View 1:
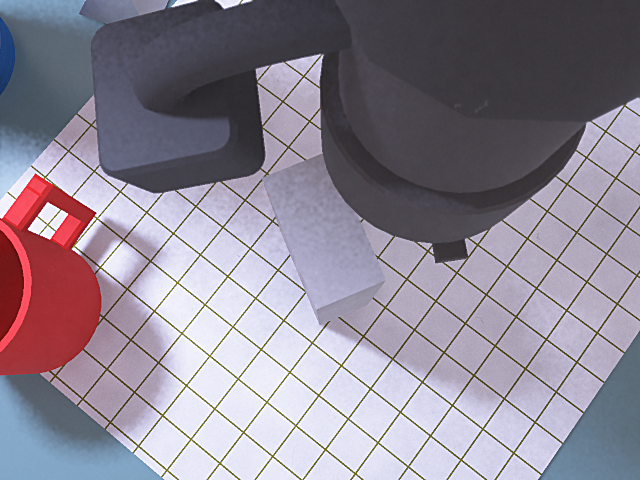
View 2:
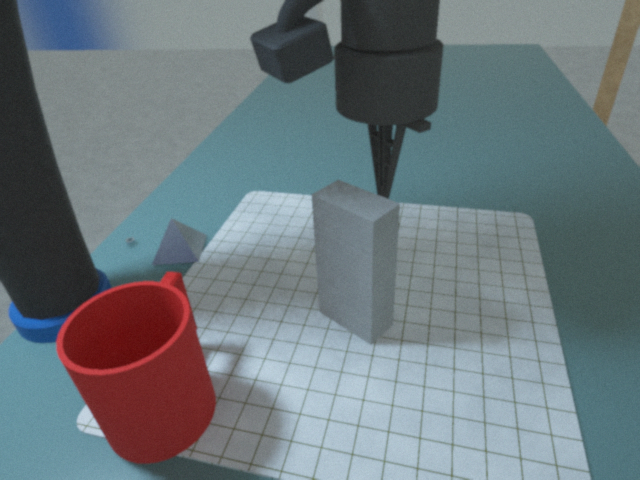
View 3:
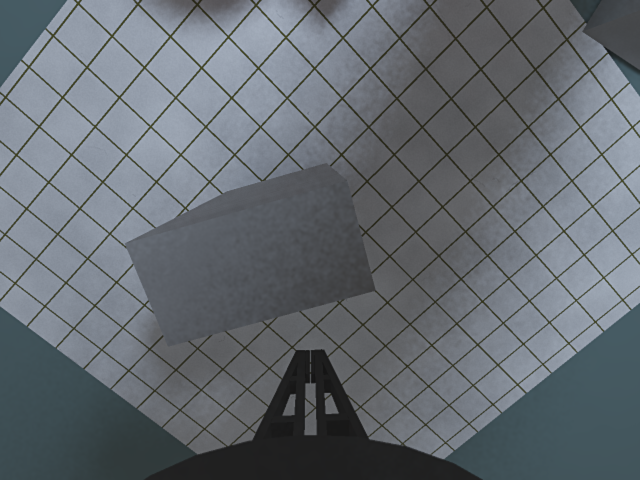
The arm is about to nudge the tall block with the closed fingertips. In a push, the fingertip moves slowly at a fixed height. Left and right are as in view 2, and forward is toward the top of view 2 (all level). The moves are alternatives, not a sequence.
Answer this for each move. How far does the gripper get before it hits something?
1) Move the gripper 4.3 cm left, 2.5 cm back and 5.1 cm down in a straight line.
About 2.9 cm
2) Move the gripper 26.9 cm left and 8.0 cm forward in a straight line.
All the way
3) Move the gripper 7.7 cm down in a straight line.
About 5.8 cm
